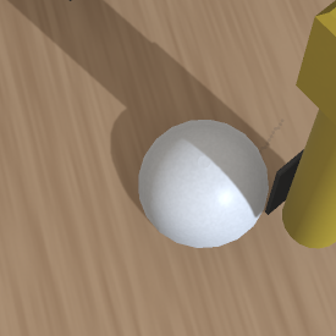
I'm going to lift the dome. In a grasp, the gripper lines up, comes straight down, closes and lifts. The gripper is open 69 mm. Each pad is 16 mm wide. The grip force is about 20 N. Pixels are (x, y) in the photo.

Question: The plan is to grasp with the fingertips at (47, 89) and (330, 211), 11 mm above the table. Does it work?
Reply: No.
